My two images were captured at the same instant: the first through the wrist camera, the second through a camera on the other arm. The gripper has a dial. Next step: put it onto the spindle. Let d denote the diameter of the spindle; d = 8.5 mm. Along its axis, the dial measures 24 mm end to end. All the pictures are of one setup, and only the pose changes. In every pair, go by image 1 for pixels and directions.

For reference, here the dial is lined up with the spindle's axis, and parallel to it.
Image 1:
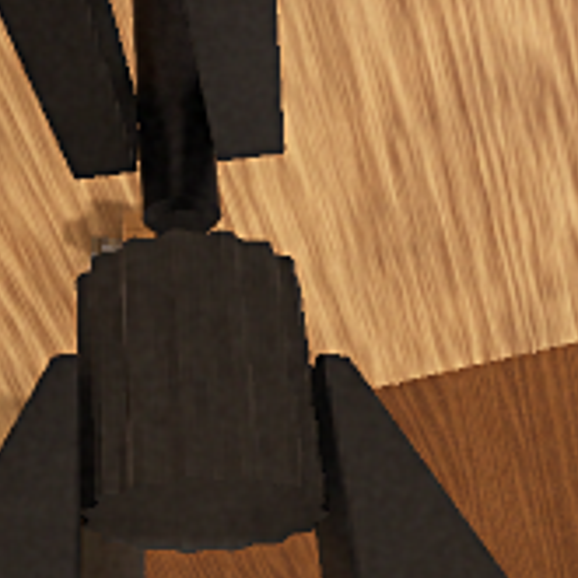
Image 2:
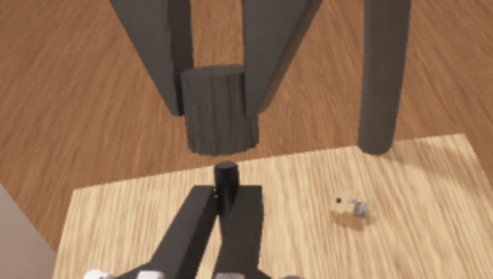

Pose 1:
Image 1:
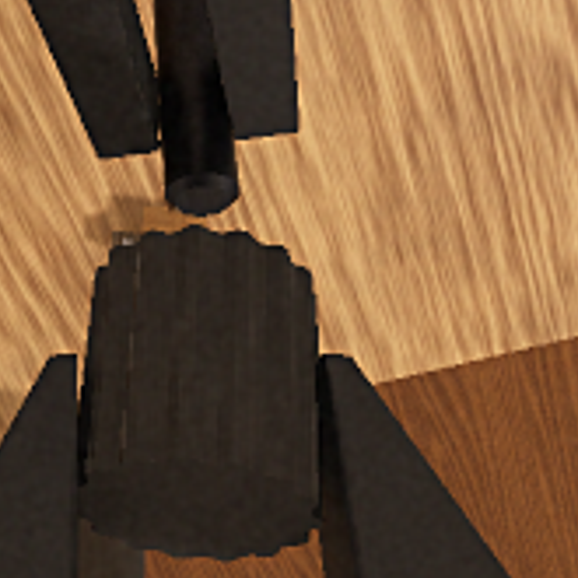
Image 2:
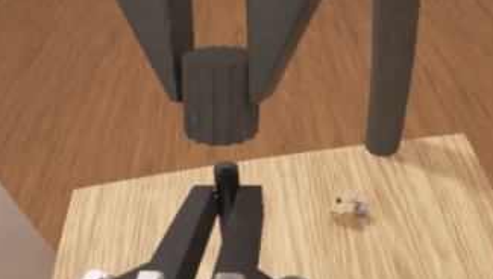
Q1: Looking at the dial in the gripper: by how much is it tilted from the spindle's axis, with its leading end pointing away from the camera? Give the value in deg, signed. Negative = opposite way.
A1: 6.0

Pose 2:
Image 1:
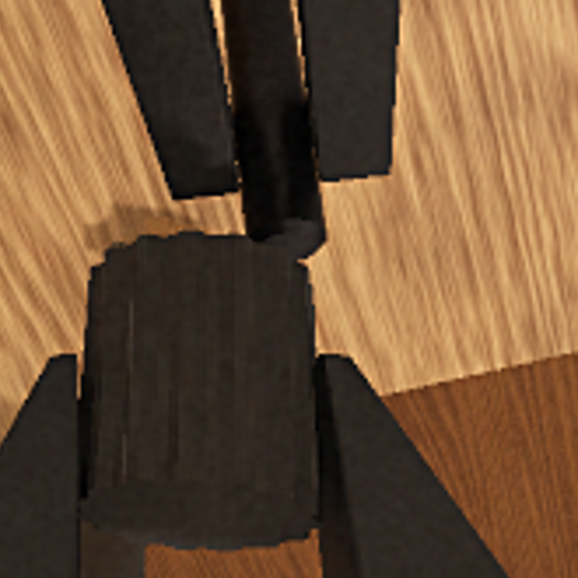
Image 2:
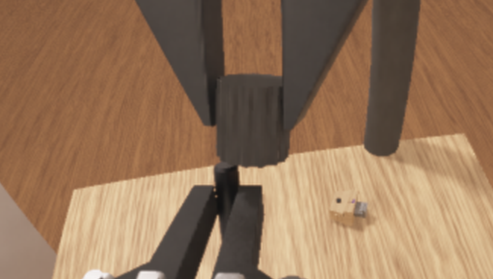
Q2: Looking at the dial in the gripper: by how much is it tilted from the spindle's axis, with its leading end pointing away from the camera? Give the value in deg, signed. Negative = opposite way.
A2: -0.7

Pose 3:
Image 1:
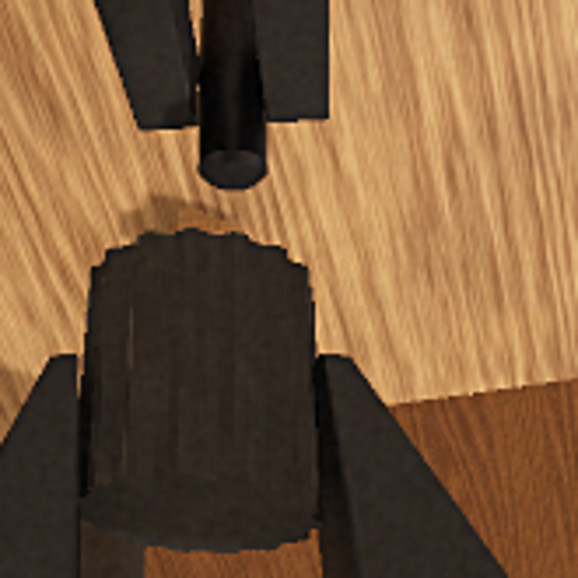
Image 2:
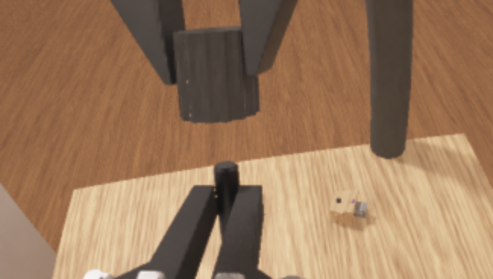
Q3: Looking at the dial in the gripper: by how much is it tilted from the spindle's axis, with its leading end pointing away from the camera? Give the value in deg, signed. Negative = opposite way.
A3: 0.0

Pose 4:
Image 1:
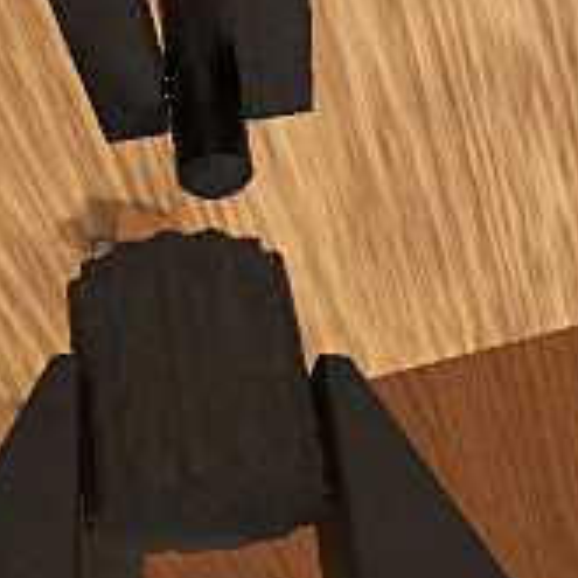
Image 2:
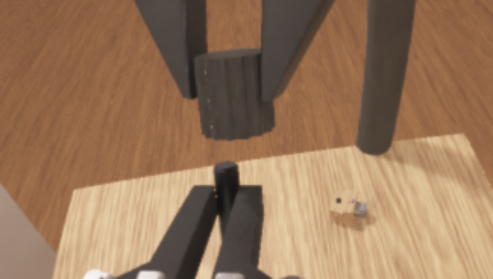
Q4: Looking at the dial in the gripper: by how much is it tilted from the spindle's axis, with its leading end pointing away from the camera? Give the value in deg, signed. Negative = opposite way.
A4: 0.2

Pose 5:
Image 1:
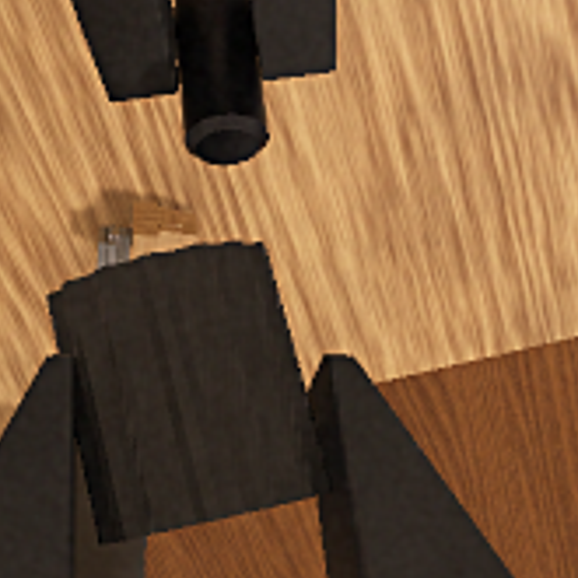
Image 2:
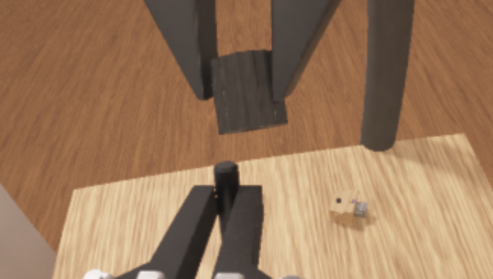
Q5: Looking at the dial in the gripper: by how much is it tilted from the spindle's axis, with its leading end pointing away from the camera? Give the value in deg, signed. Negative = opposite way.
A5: -17.8
